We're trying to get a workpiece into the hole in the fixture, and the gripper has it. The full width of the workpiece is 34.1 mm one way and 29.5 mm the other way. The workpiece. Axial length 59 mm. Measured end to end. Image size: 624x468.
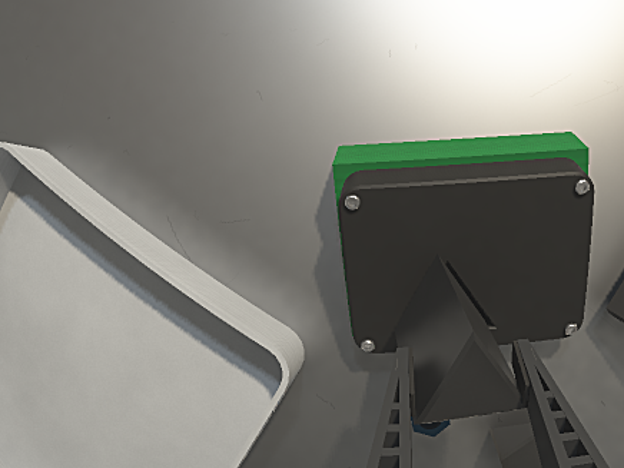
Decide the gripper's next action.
Tilt the workpiece's rear end 7° to the left and 5° further from the camera, pivoting on its tip. Move the workpiece 3.4 mm to the right and 8.4 mm further from the camera. Then guide it straight in.
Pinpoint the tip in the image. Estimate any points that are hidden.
[438, 301]
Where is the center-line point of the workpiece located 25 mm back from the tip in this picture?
[451, 334]
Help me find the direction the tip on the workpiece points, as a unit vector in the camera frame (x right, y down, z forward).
[-0.11, -0.15, 0.98]
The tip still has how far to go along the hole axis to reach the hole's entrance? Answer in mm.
5.8 mm
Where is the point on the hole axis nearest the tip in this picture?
[450, 318]
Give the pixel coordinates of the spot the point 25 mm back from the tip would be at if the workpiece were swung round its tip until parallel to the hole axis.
[443, 341]
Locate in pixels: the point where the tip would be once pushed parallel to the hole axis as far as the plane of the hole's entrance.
[437, 292]
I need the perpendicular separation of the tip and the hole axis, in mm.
9.0
